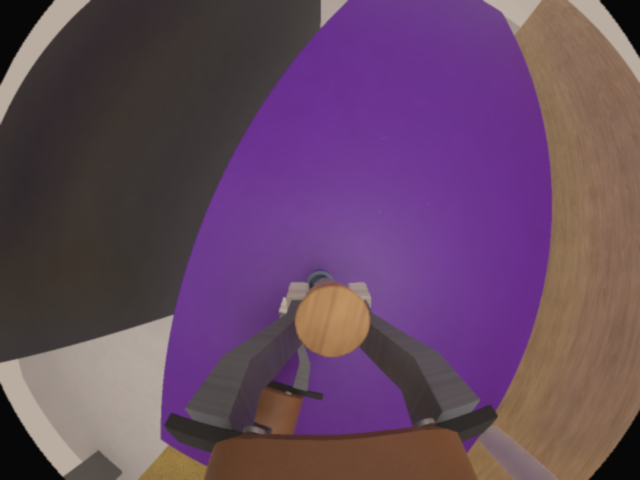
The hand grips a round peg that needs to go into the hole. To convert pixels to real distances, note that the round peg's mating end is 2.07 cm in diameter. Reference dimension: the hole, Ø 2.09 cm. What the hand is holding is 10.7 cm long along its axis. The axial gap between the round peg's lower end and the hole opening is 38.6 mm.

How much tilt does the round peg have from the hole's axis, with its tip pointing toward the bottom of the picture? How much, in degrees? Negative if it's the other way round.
2

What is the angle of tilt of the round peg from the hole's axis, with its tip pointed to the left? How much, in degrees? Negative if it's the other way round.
0

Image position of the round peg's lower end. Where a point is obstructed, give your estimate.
(325, 290)

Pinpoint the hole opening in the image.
(320, 285)

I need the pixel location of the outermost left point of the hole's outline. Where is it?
(309, 285)

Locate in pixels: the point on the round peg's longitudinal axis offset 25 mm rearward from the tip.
(326, 294)

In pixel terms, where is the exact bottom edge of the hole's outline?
(320, 296)

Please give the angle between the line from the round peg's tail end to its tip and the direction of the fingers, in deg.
24 degrees

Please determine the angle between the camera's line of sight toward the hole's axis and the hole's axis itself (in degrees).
6 degrees

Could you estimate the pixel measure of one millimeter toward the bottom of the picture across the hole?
1.0

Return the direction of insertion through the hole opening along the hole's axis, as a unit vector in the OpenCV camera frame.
[-0.03, 0.12, 0.99]

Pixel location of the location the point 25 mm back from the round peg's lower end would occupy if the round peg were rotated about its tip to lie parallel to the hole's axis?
(326, 295)

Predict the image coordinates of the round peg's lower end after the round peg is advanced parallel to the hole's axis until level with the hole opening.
(324, 285)

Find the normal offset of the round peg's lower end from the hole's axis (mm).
4 mm
